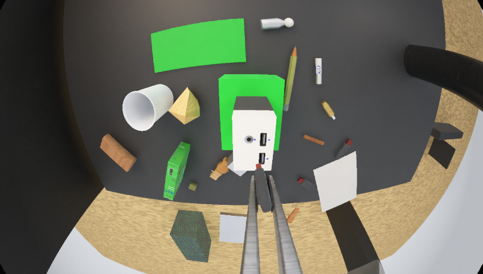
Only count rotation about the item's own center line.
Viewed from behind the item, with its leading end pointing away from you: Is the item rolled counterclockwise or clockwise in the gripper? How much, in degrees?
Counterclockwise, 17°
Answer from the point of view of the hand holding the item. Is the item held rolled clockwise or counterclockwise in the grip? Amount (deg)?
Counterclockwise, 17°
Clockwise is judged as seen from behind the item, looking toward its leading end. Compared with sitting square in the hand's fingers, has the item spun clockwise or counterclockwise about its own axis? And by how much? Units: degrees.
Counterclockwise, 17°
